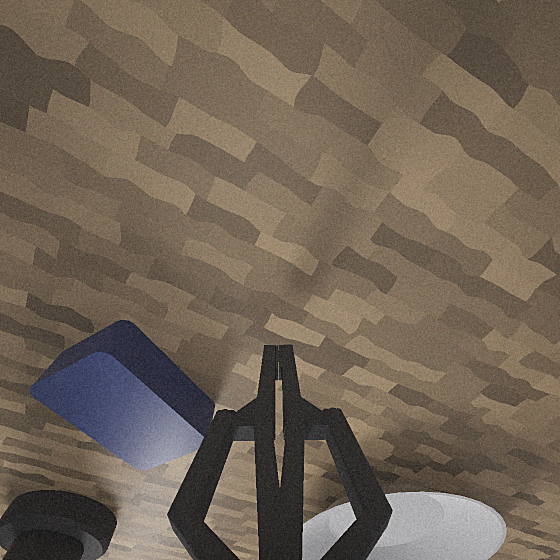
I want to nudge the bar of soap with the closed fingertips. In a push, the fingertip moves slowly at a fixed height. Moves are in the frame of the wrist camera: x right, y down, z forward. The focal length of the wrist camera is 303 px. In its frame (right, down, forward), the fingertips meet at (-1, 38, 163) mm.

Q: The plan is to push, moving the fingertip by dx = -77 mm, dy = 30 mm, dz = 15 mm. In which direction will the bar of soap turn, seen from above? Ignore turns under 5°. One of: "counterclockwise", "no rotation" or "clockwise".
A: no rotation

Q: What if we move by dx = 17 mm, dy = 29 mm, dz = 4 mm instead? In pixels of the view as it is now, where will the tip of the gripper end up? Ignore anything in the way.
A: (309, 403)
